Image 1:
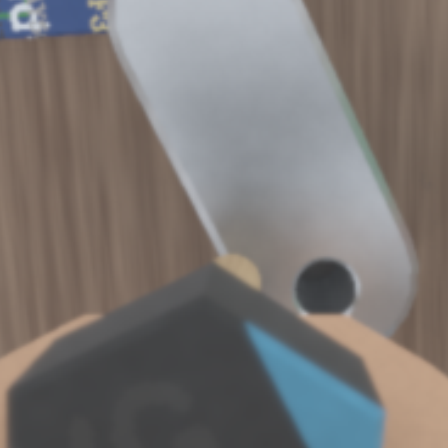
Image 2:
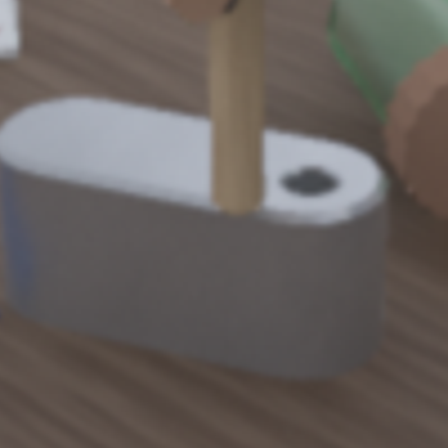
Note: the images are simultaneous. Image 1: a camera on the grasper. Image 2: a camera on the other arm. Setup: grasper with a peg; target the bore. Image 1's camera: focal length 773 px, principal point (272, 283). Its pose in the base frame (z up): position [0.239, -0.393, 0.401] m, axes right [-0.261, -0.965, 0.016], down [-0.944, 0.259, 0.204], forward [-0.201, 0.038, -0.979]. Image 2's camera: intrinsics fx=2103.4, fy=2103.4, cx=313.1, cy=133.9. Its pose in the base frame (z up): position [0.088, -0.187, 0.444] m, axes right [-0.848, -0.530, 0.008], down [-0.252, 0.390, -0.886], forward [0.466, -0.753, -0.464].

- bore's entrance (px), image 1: (325, 290)
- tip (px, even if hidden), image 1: (231, 281)
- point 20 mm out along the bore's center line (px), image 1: (343, 334)
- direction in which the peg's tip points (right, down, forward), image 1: [-0.02, -0.20, 0.98]
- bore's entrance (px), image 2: (310, 181)
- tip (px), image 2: (238, 204)
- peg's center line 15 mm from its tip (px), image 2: (237, 101)
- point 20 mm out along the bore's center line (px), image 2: (311, 45)
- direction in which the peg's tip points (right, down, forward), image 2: [-0.01, 0.89, 0.46]
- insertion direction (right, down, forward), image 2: [-0.01, 0.89, 0.46]
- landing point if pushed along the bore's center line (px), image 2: (238, 206)
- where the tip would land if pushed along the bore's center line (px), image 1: (231, 280)
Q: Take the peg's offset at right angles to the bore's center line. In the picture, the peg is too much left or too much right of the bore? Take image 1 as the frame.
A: Too much left
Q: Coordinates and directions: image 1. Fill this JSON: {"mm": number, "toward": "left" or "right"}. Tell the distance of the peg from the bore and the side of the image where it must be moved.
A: {"mm": 11.6, "toward": "right"}
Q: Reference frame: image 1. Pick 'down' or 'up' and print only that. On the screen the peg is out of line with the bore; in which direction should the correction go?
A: down
